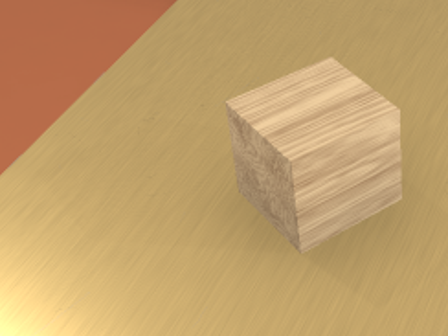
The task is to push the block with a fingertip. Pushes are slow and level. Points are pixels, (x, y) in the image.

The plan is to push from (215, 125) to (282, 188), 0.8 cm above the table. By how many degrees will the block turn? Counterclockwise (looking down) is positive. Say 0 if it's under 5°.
20
